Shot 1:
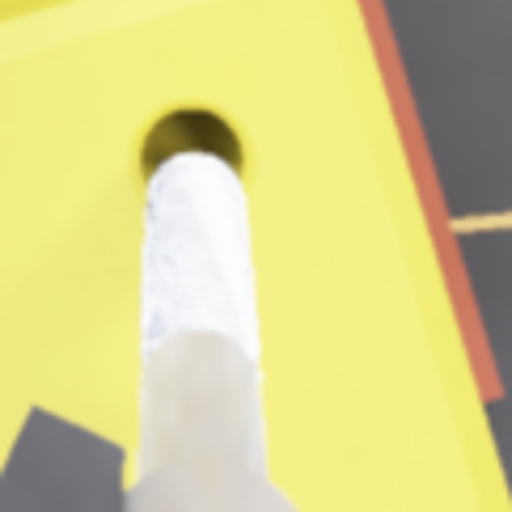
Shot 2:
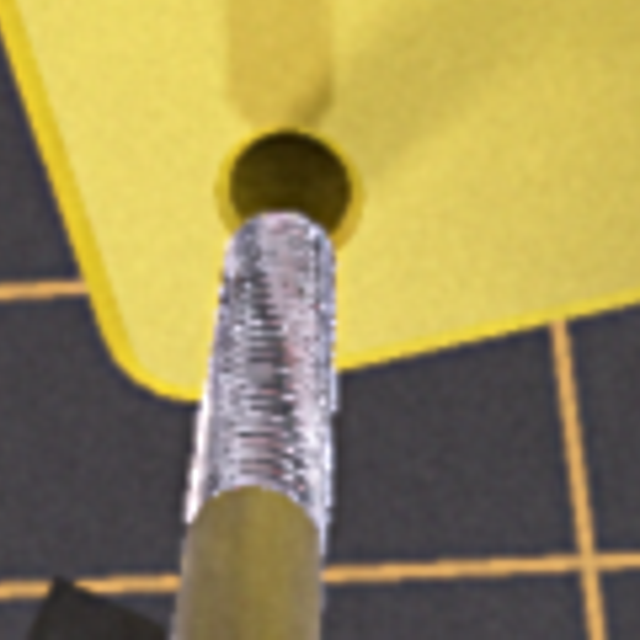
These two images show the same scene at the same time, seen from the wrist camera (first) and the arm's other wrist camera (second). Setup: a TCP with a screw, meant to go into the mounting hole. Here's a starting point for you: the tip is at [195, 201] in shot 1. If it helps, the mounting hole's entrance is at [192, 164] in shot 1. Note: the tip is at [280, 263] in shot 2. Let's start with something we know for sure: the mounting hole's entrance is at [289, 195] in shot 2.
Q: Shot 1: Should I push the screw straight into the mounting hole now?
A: Yes. It's lined up and straight, so slide it straight in.
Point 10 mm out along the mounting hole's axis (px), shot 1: [193, 227]
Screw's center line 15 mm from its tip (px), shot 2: [265, 432]
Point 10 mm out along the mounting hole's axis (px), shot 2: [280, 291]
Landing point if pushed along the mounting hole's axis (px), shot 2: [286, 199]
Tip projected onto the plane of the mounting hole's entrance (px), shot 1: [194, 160]
